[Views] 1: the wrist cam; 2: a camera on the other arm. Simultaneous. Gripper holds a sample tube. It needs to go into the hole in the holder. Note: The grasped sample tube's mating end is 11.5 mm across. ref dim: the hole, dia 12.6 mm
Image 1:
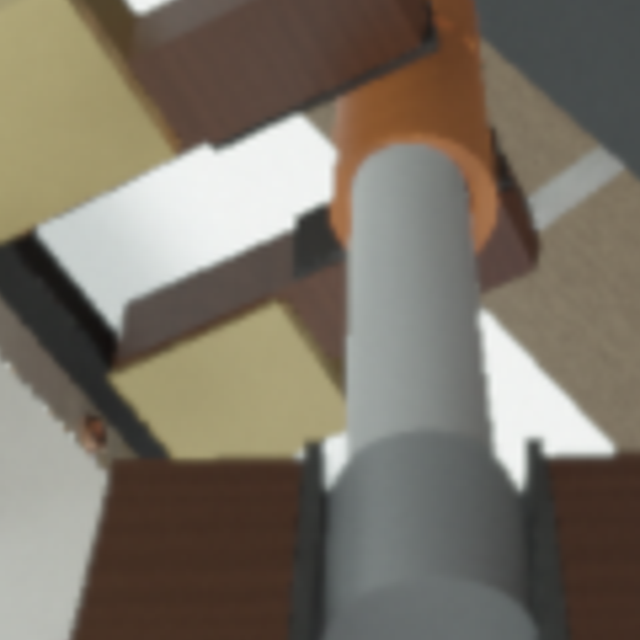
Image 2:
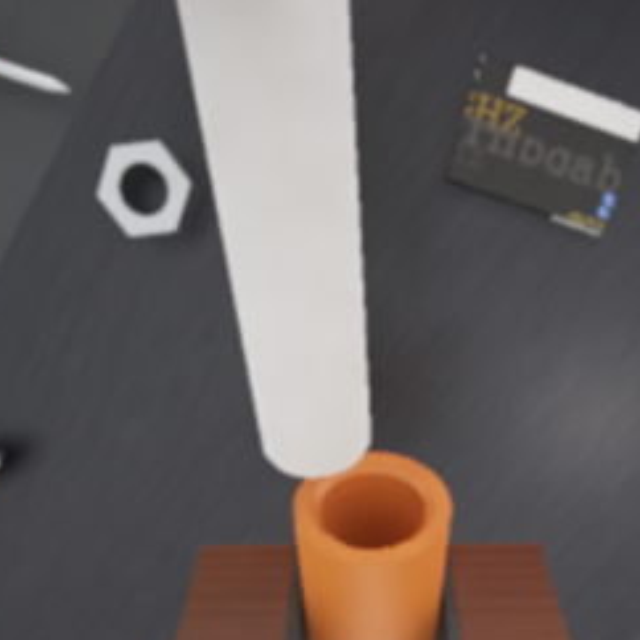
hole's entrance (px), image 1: (413, 208)
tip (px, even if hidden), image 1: (409, 190)
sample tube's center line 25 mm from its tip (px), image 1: (416, 337)
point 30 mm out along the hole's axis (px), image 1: (417, 393)
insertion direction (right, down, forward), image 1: [-0.04, -0.64, 0.77]
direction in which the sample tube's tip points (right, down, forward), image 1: [-0.05, -0.60, 0.80]
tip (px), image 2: (317, 446)
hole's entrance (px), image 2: (372, 503)
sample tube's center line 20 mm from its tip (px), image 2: (296, 269)
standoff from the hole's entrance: 7 mm
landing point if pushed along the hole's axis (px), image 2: (321, 489)
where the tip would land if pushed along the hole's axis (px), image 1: (409, 155)
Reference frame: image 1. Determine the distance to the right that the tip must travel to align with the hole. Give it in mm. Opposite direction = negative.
0
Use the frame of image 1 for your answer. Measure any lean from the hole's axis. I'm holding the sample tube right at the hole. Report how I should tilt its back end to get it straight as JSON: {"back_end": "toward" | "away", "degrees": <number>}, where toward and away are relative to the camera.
{"back_end": "away", "degrees": 3}
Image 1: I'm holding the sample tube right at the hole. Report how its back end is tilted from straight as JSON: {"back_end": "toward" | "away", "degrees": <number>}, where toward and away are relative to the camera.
{"back_end": "toward", "degrees": 3}
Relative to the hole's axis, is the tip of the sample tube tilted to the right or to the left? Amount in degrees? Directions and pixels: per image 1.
1° left
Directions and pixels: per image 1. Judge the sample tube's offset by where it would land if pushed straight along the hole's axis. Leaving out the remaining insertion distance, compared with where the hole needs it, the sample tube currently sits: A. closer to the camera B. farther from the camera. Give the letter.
A
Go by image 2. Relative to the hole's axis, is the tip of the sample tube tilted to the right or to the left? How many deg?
2° right
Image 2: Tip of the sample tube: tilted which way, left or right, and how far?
2° to the right
